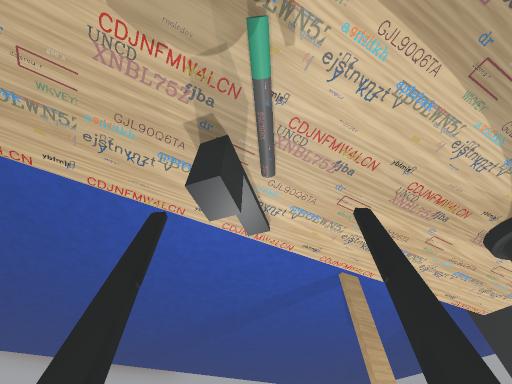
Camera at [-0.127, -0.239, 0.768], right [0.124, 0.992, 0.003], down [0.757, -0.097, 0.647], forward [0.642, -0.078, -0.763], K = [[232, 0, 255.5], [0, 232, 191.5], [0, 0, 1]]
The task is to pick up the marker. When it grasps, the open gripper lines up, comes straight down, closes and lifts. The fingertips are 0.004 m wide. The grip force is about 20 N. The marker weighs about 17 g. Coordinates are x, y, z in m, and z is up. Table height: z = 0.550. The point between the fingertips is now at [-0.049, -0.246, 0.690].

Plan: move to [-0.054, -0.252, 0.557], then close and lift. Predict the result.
It's held firmly, and lifts cleanly.

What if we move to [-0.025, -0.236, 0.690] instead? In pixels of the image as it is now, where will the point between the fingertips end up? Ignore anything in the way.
[283, 241]

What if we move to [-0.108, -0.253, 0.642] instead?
[230, 53]
